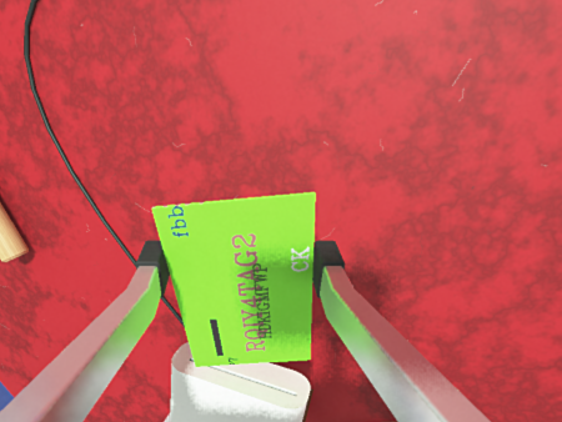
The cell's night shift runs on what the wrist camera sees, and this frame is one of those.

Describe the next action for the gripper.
Tilt the held part's back end 10.0° to the right and 12.4° away from the viewer, pivoting on its tip. Roll it 19.9° clockwise, as seen from its back end. Move the held part 4.3 mm to the left. Then guide it straight in.
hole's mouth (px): (241, 376)
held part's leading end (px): (252, 362)
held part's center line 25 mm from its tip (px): (247, 326)
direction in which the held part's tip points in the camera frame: [0.10, 0.78, 0.62]
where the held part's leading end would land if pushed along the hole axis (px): (250, 377)
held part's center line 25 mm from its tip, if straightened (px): (259, 319)
